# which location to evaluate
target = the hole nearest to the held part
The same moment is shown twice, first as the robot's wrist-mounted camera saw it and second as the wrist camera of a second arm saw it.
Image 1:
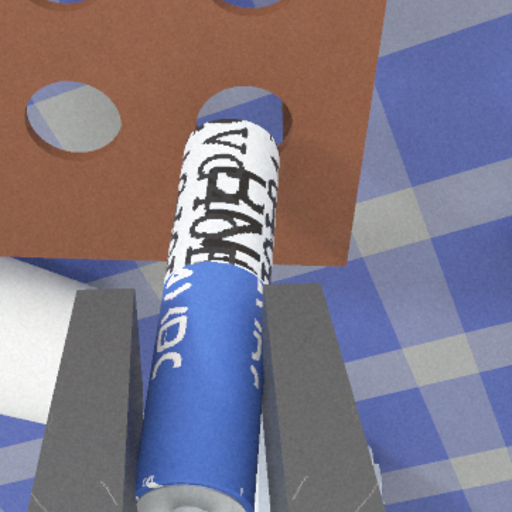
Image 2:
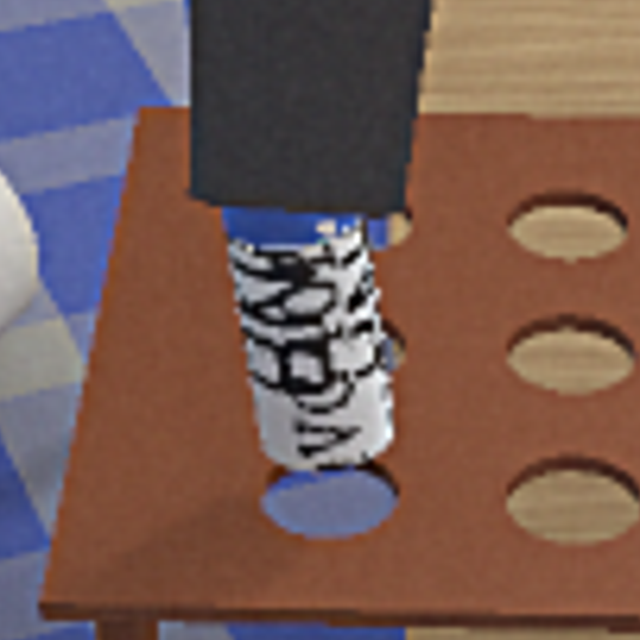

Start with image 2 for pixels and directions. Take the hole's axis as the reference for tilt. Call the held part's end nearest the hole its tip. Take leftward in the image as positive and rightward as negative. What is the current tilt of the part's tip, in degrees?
-6°
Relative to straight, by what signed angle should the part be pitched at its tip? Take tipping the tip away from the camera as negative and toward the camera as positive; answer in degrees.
-4°
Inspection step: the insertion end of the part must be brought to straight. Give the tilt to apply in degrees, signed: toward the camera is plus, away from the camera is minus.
-4°
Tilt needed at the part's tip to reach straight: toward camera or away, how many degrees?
Away, 4°
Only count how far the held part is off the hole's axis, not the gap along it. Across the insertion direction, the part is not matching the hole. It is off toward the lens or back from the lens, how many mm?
Back from the lens, 1.3 mm.
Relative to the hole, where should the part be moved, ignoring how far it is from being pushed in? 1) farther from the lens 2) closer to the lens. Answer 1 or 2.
2
